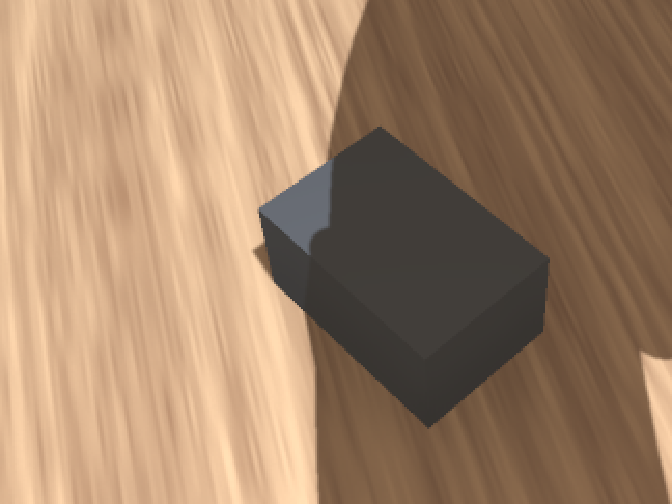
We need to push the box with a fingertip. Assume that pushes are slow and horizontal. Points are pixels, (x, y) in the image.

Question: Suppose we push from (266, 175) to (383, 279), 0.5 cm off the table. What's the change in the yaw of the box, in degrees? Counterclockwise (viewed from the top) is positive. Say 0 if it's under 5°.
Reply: 0
